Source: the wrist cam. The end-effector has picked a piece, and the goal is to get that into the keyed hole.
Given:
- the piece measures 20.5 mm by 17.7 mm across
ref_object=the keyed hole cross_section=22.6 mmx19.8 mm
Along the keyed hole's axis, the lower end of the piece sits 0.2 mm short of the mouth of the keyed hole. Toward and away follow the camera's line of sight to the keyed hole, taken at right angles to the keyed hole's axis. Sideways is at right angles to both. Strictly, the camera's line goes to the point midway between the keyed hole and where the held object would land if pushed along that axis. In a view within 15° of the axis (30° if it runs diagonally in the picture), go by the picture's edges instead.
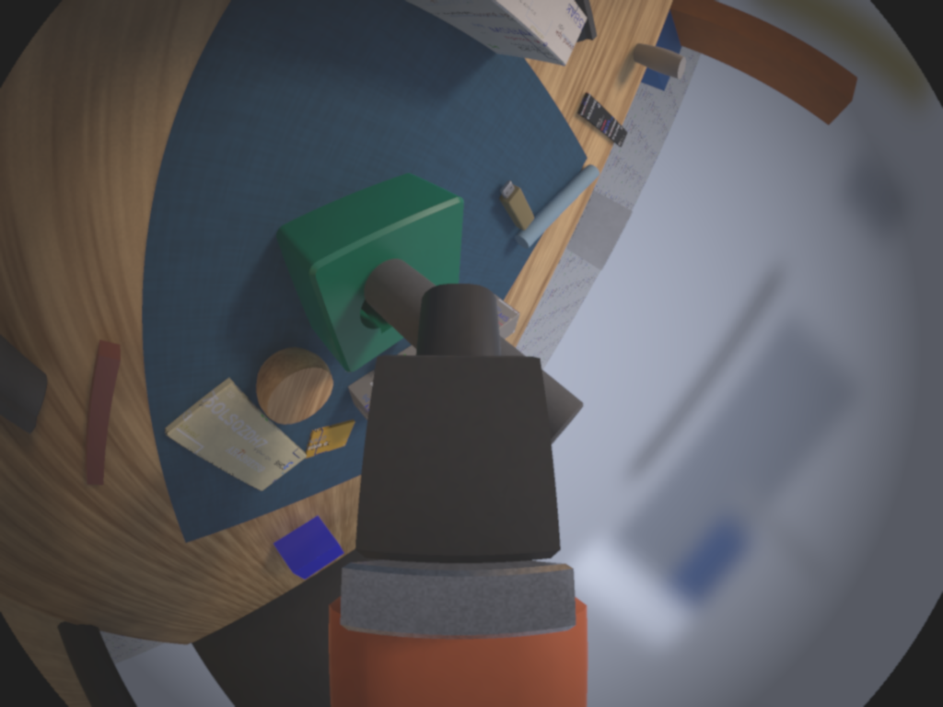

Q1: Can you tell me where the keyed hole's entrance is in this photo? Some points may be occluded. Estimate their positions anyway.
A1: (384, 305)
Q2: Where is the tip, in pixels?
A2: (386, 282)
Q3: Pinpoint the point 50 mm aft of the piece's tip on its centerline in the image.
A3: (503, 382)
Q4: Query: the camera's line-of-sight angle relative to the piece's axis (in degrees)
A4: 49°
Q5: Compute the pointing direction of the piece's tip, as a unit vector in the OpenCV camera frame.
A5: [-0.70, -0.60, 0.39]
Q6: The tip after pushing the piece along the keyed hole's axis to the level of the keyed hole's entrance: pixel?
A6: (385, 282)
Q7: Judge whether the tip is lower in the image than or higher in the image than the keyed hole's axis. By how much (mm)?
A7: higher, 5.9 mm
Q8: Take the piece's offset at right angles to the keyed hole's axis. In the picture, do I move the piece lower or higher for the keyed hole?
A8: Move it lower in the picture.
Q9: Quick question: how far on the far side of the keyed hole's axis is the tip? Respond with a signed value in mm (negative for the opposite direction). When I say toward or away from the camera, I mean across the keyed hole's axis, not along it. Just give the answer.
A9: -7.4
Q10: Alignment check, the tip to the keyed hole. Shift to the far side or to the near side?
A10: far side
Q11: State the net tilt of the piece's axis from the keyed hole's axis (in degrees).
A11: 0°
